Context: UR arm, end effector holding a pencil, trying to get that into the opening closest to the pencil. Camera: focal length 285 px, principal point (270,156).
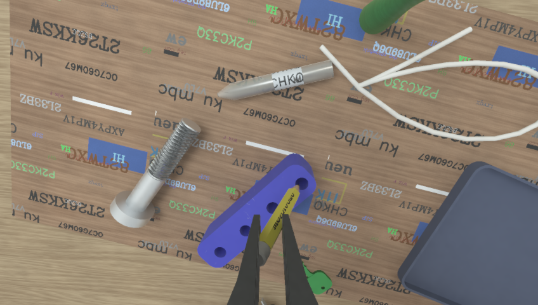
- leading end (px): (298,184)
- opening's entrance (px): (301,183)
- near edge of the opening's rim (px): (300,177)
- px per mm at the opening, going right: 1.2
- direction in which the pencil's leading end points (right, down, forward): [0.32, -0.32, 0.89]
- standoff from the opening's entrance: 2.3 mm
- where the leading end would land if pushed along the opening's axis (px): (298,183)
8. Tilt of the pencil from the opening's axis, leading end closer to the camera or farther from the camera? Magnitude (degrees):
closer, 2°
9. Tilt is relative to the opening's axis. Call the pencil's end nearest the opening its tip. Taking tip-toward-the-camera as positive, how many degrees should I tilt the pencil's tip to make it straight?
-2 degrees
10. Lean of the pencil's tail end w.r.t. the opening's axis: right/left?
left
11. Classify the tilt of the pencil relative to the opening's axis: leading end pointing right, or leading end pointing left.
right
